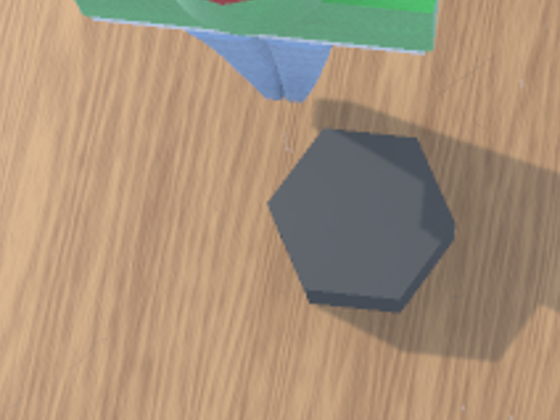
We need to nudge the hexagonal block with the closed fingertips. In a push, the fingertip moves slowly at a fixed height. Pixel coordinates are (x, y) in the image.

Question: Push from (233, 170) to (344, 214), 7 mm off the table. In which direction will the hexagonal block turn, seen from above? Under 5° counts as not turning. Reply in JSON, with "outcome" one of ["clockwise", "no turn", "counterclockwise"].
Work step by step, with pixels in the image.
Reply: In the image, it goes mostly right.
The center of mass is at (362, 221). Projected to the push's height, it's at (363, 226).
The push's line passes through the center of mass.
Pushing right, through the center of mass, slides it with almost no turn.
Answer: {"outcome": "no turn"}
